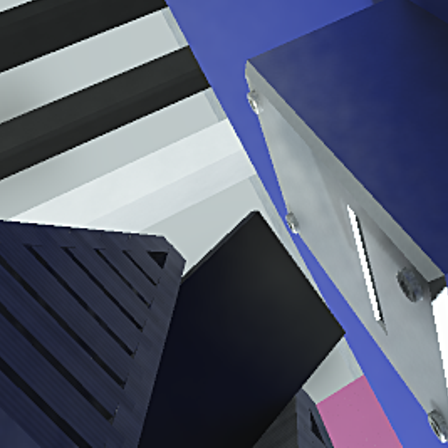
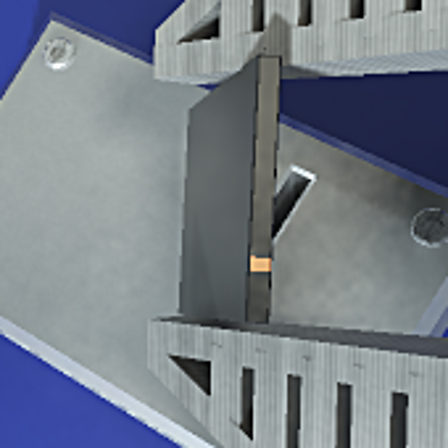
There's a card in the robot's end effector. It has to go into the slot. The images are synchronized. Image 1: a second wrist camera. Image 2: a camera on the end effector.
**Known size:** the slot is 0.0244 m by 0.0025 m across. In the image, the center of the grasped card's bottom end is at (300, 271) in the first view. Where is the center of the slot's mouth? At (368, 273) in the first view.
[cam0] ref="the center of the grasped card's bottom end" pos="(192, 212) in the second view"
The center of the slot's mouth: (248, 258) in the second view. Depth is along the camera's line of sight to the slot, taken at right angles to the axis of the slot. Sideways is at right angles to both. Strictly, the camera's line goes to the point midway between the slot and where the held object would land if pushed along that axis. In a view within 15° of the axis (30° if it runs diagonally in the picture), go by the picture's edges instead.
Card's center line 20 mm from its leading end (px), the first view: (203, 375)
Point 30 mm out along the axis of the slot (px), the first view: (180, 382)
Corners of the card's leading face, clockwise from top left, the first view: (252, 210), (258, 209), (346, 332), (338, 330)
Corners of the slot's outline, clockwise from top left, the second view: (292, 168), (311, 177), (203, 349), (185, 338)
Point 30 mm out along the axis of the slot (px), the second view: (223, 183)
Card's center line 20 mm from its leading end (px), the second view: (232, 199)
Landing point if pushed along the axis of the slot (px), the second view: (200, 231)
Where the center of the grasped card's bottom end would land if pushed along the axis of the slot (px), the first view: (347, 245)
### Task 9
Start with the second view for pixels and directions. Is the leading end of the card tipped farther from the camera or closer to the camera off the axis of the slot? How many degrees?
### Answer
18 degrees farther
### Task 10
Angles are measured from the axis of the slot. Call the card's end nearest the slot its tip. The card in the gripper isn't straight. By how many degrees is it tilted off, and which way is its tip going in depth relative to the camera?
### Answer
18°, tip away from the camera
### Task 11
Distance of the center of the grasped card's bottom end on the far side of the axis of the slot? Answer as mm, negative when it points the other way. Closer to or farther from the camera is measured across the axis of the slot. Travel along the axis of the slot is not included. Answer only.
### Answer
5.2
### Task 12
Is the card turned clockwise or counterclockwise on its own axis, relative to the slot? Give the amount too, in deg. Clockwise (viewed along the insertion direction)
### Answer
28 degrees counterclockwise
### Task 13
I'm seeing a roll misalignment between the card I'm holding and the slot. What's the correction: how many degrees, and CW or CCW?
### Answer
28° CW
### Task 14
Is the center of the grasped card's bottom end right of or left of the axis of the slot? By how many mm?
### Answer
4.0 mm left
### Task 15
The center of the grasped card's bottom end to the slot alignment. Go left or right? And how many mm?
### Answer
4.0 mm right
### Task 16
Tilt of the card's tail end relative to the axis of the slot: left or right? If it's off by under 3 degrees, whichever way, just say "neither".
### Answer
Right
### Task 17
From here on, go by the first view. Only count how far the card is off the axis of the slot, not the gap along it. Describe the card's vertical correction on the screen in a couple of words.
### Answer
Move it down
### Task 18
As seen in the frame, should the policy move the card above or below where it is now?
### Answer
Below
